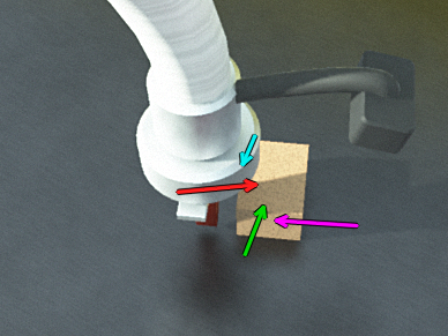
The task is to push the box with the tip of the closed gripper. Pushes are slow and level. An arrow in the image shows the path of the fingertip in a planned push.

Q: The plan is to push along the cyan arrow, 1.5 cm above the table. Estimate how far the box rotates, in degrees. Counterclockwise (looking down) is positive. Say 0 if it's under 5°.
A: 13
